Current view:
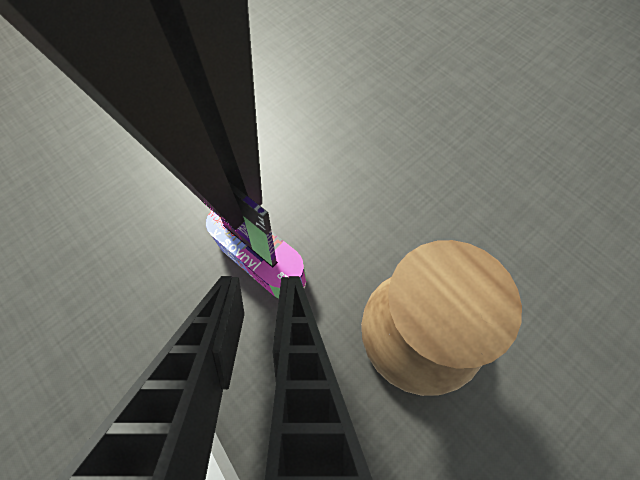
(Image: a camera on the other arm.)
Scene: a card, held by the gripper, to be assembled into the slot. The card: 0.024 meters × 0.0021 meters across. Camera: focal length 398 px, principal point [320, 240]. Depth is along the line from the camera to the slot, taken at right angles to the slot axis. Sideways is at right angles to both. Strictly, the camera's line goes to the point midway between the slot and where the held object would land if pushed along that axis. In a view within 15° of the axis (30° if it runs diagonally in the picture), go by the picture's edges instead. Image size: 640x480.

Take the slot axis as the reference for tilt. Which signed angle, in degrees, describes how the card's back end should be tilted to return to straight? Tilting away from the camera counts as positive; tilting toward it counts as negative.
-2°
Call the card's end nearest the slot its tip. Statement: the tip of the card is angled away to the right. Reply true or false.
false
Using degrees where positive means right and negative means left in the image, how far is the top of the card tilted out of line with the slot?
5°
